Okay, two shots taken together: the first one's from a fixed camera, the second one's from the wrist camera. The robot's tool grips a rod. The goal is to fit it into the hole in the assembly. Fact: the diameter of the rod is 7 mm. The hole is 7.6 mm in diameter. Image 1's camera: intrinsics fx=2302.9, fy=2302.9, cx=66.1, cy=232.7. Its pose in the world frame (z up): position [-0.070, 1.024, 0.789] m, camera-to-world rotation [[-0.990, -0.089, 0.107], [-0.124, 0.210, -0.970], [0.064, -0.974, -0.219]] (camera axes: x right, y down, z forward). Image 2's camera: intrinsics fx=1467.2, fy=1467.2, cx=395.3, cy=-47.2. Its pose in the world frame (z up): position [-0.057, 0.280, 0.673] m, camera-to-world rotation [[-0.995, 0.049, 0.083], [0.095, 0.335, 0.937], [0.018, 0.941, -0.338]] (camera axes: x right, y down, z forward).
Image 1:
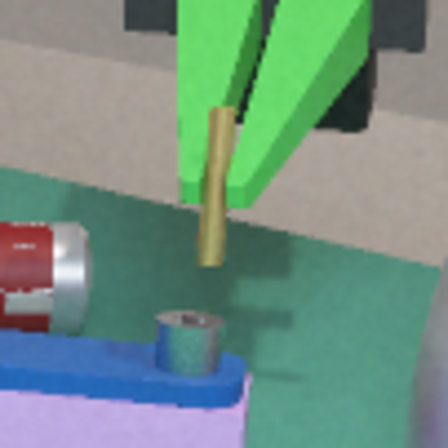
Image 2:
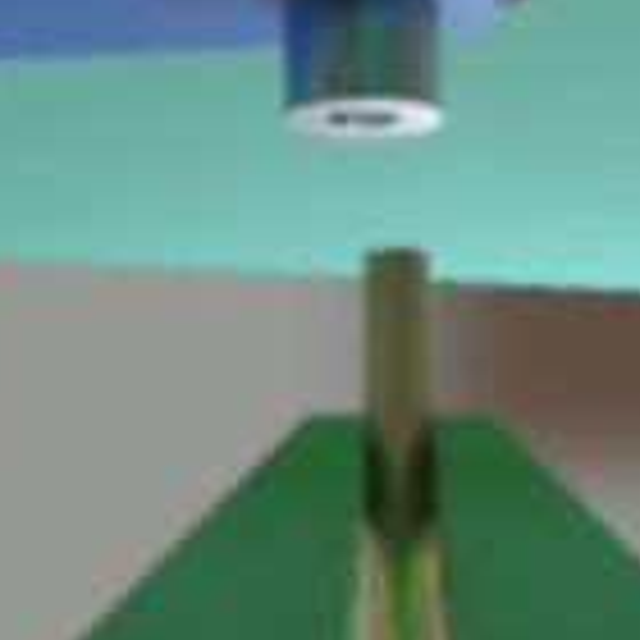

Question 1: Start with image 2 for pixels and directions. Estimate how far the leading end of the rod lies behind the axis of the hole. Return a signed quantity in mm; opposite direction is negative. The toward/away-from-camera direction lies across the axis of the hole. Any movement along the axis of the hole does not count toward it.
-2.2
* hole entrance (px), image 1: (191, 319)
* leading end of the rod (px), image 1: (209, 264)
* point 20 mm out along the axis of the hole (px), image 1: (196, 245)
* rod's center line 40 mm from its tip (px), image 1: (222, 112)
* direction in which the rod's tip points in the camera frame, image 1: [-0.08, 0.99, 0.15]
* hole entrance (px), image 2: (362, 119)
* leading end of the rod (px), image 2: (395, 254)
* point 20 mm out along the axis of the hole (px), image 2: (364, 306)
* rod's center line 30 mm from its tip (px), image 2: (401, 565)
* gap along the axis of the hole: 14.9 mm
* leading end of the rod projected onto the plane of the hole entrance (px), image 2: (393, 114)
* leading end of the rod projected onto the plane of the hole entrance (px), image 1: (204, 319)
